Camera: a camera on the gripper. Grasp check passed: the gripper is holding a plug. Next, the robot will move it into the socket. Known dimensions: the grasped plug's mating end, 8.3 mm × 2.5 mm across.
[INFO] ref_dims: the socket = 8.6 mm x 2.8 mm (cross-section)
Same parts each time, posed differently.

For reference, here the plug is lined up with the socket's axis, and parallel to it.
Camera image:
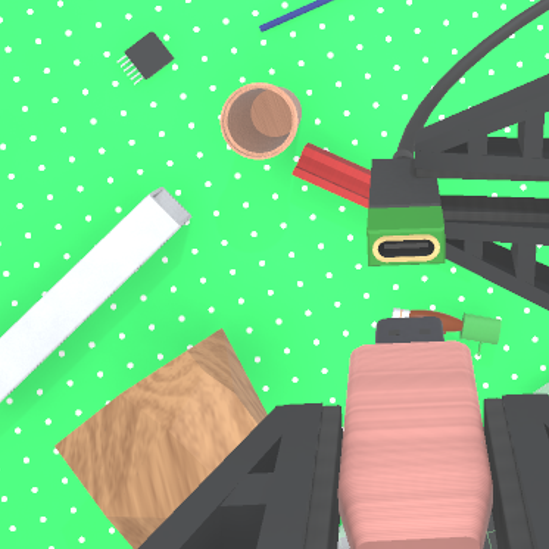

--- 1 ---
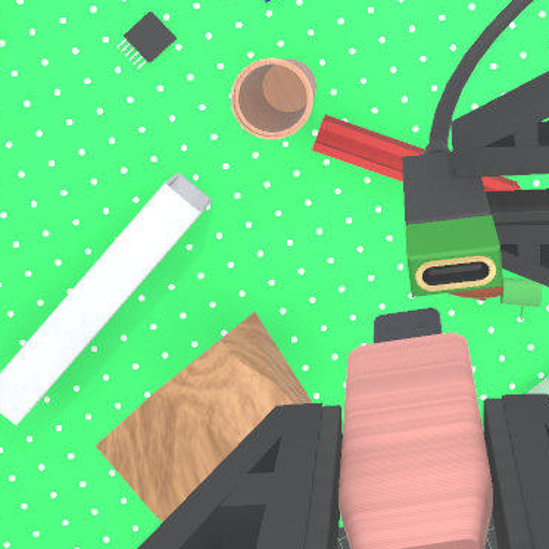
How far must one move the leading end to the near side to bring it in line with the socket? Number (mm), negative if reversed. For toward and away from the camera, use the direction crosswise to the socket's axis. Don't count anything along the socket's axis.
4.3
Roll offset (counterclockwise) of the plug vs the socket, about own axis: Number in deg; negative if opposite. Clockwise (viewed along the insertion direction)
1.5
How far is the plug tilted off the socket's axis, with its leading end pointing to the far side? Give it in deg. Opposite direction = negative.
1.1
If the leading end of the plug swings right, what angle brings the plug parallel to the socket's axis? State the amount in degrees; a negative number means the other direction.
0.5
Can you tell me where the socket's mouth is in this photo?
[455, 273]

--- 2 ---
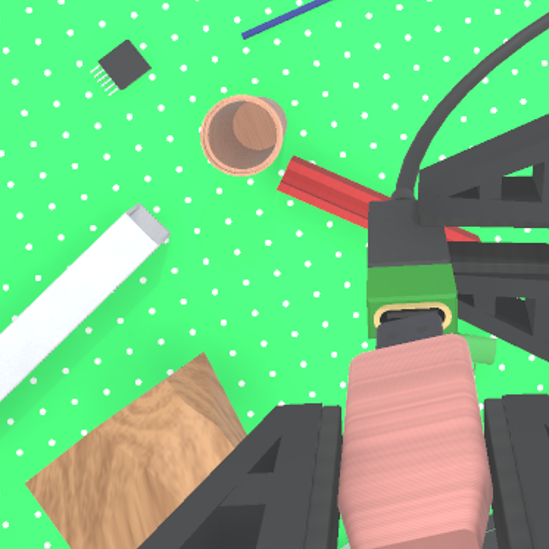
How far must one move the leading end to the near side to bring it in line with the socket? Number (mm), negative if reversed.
-1.4
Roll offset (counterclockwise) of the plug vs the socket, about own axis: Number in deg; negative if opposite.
11.2
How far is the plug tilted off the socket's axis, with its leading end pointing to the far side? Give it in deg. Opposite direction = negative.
0.4
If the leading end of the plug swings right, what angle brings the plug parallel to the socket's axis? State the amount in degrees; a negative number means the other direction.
-1.3
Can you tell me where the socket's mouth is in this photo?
[412, 318]

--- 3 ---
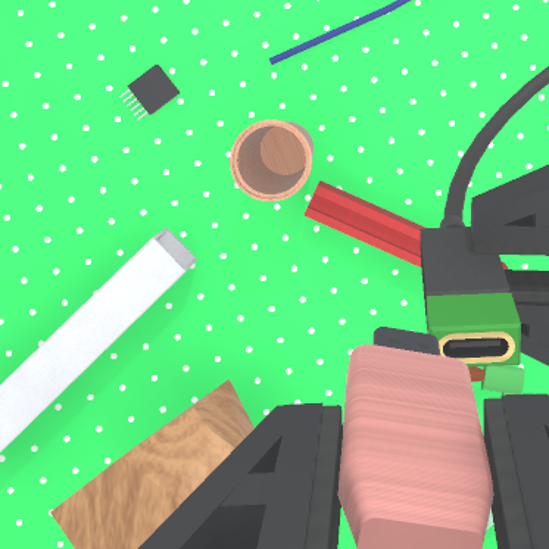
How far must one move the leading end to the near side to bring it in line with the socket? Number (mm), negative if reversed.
-3.9
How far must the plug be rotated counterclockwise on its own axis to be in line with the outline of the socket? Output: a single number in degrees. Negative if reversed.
13.1
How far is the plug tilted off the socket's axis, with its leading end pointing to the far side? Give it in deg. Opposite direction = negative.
3.7
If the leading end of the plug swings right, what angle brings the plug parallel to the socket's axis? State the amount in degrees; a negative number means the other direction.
1.2
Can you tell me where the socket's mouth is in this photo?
[475, 347]

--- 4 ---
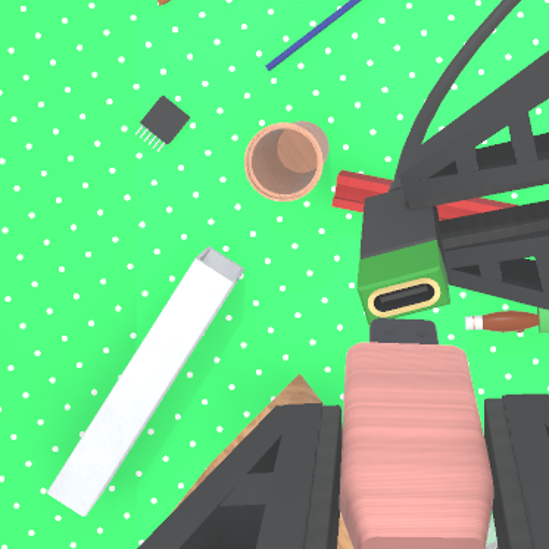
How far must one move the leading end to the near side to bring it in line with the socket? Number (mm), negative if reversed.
-1.3
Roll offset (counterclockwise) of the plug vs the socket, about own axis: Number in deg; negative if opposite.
-20.0
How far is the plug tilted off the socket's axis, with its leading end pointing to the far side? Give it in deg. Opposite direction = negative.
0.6
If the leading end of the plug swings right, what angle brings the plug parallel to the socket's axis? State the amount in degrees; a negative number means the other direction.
2.0
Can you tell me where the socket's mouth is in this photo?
[404, 297]

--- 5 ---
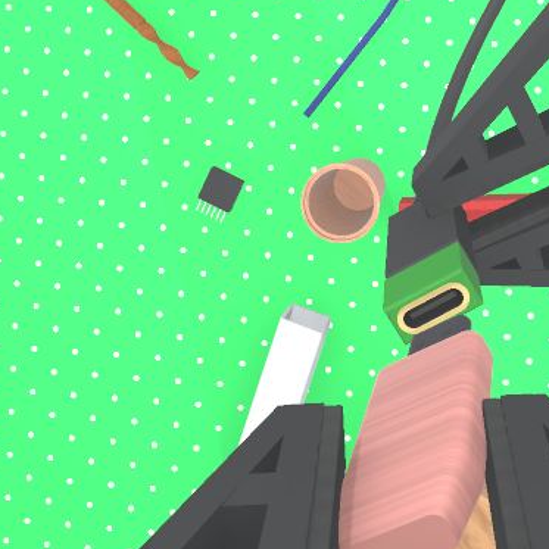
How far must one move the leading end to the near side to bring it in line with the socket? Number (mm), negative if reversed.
1.0
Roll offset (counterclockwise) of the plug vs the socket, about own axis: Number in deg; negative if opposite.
0.5
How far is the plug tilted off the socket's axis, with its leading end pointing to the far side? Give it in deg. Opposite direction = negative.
1.2
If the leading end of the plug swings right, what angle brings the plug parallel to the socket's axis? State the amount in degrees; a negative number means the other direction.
-8.8
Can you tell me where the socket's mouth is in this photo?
[433, 308]

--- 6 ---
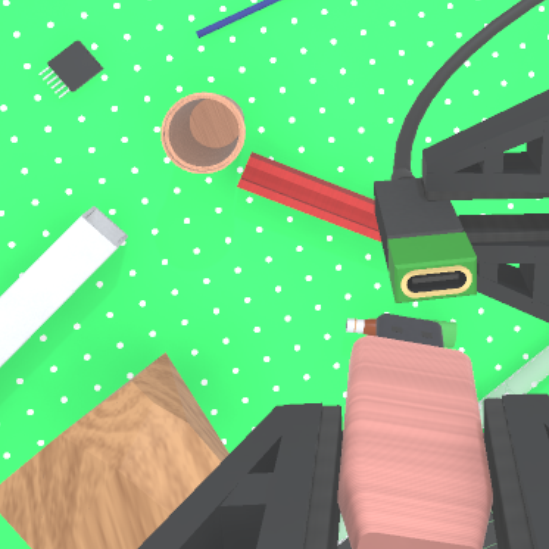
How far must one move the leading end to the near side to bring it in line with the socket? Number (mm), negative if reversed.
-2.4
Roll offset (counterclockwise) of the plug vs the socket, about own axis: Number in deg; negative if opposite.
-13.4
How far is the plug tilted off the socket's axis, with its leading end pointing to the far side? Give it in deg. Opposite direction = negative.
2.2
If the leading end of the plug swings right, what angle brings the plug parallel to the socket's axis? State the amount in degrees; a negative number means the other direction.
-6.7
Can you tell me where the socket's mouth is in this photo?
[436, 281]

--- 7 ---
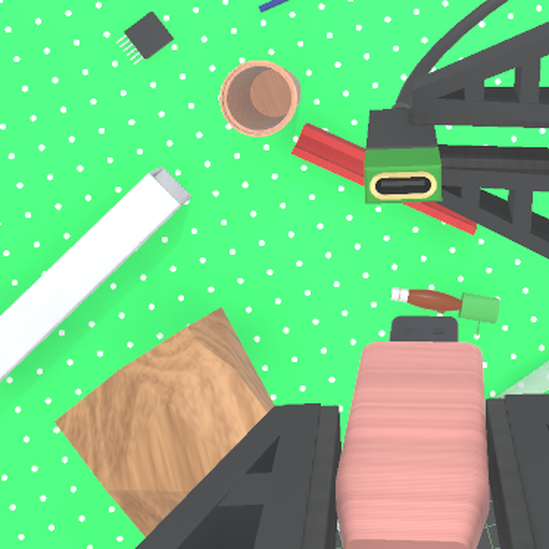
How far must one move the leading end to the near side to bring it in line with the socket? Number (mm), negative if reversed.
8.8
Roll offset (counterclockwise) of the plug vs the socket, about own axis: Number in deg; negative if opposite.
0.0
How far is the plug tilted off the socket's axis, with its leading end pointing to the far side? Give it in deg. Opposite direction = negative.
-0.3
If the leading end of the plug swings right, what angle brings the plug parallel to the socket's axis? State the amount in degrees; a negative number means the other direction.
-5.1
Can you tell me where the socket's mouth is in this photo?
[403, 185]
